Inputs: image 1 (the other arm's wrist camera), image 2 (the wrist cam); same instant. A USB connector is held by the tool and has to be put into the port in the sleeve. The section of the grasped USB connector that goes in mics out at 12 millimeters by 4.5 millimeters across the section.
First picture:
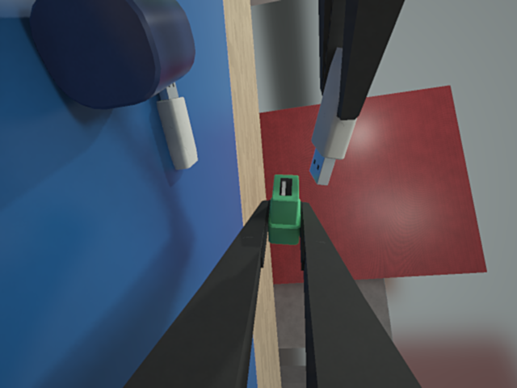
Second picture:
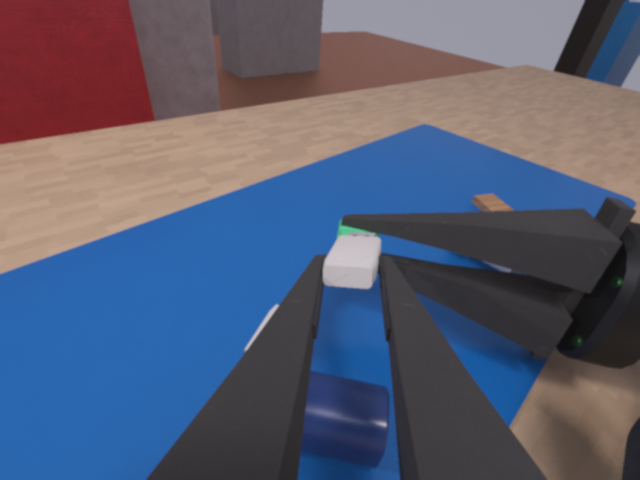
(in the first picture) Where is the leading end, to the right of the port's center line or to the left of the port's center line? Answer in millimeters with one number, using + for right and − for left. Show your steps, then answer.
Leading end at [318, 178], port at [285, 186]
Gap along the axis ≈ 4.8 mm
Pushed straight in, it lands at [316, 187]
Its miss has a component of 30.8 px right
Scale that way ≈ 2.45 px/mm
Offset = 30.8 / 2.45 = 12.6 mm
Final answer: 12.6

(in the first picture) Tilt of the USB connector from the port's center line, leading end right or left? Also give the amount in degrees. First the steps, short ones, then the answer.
Leading end at [318, 178]
20 mm back along its center line: [332, 129]
If it were straight, that would be at [324, 131]
The difference has a component of 8.6 px right
At about 2.83 px/mm, that's 8.6 / 2.83 = 3.0 mm
Its rear end leans asin(3.0 / 20) = 9° that way, so its leading end points left
Final answer: left, 9°

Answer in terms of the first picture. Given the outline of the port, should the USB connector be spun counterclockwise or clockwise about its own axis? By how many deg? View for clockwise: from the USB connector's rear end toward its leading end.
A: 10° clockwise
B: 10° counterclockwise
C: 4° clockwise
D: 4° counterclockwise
A

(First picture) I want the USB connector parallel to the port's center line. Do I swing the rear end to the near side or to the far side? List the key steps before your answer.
If it were straight, the USB connector would be seen about 56° from end-on
It's seen about 67° from end-on
Its rear end leans 67 - 56 = 11° to the far side, so its leading end points to the near side
Final answer: near side

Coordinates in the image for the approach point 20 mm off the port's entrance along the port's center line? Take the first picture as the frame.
[288, 142]

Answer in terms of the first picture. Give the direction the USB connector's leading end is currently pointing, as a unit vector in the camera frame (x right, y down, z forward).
[-0.16, 0.86, 0.48]

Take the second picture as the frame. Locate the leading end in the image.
[362, 236]

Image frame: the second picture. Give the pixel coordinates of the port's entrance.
[357, 254]

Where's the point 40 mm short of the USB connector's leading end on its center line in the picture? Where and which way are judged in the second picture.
[349, 270]

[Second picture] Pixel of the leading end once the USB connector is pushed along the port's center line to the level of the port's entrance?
[362, 232]

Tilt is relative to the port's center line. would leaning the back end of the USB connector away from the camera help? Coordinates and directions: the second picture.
yes

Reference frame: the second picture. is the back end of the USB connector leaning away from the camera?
no

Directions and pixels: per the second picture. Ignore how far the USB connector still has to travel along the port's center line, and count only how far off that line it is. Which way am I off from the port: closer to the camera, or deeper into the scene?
Closer to the camera.

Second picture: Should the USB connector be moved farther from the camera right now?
Yes
